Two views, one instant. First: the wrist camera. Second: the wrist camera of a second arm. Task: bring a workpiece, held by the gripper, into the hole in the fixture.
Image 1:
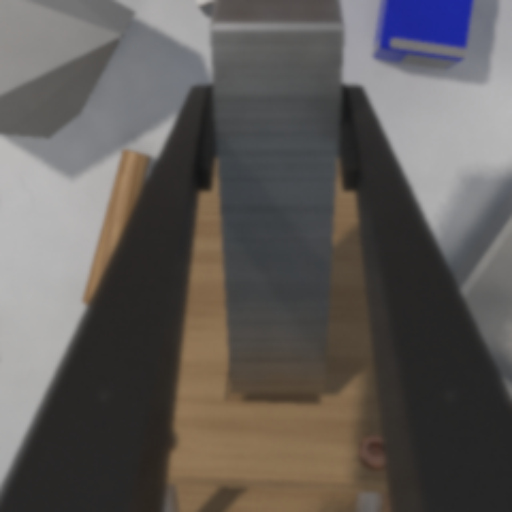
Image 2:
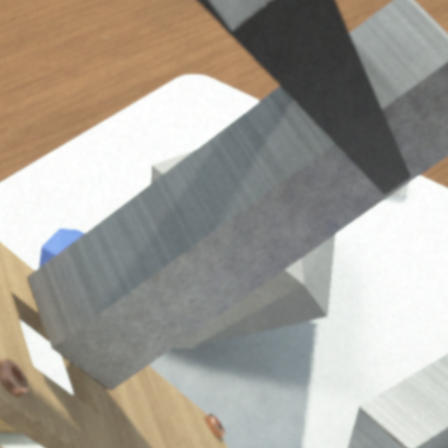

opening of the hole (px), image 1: [275, 362]
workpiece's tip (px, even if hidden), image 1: [277, 357]
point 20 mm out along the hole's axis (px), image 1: [275, 297]
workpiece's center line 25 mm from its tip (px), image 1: [277, 271]
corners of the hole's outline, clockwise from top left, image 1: [233, 324], [321, 327], [322, 404], [224, 400]
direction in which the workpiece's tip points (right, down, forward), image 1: [0.00, 0.82, 0.57]
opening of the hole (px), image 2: [54, 352]
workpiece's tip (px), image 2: [66, 335]
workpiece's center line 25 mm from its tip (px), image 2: [175, 256]
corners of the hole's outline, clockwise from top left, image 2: [10, 291], [72, 340], [98, 413], [33, 365]
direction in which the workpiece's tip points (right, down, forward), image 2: [-0.78, 0.57, 0.27]
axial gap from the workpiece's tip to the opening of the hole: 4.4 mm
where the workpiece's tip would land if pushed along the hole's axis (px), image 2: [48, 348]
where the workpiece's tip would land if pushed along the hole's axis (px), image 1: [277, 370]
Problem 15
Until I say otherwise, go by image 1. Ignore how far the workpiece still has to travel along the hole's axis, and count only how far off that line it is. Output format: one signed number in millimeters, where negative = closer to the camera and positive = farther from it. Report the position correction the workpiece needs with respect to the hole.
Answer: 2.1
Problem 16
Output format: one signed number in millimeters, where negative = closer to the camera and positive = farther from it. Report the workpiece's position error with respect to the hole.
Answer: -2.1
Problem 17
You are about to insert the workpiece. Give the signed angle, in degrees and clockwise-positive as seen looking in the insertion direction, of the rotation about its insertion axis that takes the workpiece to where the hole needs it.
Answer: +3°
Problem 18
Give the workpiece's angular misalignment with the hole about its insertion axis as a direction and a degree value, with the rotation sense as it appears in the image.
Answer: anticlockwise 3 deg
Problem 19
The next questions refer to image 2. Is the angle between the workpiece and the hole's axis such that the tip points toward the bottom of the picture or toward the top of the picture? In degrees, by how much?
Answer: 0 degrees
